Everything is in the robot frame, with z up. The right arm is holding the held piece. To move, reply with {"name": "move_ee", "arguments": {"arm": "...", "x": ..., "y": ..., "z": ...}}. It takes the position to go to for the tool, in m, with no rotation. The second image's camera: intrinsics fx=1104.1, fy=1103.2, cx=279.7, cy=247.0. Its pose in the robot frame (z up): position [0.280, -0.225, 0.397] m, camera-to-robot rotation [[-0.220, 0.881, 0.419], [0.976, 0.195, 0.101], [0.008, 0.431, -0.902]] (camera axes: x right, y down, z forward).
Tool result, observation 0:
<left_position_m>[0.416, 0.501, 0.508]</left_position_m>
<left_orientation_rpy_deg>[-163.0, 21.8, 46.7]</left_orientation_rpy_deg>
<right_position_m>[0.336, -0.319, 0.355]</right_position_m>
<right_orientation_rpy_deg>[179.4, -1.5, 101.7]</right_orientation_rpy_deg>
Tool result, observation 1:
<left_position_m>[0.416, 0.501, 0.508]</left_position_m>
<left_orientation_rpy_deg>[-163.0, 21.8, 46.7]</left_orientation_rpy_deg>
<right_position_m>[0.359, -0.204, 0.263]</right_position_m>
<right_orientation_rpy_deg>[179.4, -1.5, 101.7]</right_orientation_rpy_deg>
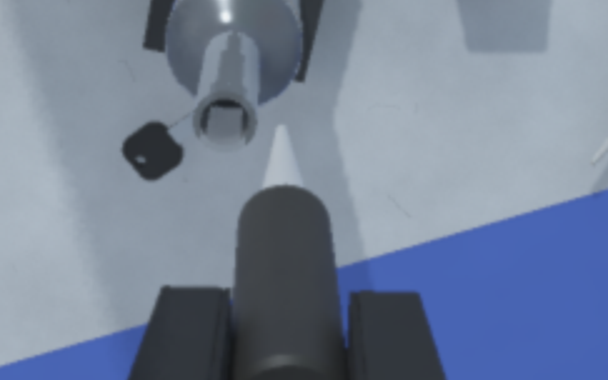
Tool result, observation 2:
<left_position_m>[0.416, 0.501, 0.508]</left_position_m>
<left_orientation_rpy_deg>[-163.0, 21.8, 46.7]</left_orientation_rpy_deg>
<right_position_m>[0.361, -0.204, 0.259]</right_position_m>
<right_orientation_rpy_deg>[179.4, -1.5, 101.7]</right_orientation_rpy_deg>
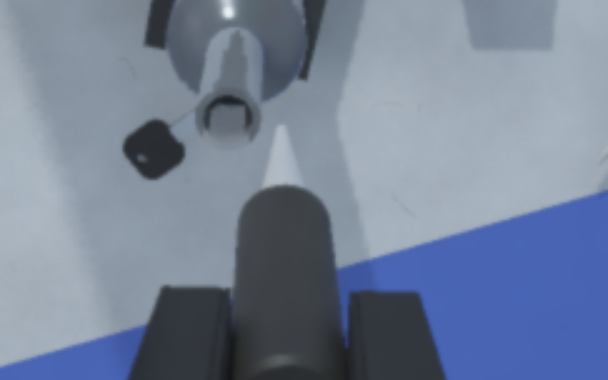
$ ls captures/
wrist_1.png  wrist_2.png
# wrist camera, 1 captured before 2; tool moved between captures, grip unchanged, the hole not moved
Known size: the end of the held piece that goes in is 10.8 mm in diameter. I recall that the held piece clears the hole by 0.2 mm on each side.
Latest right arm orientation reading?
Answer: [179.4, -1.5, 101.7]
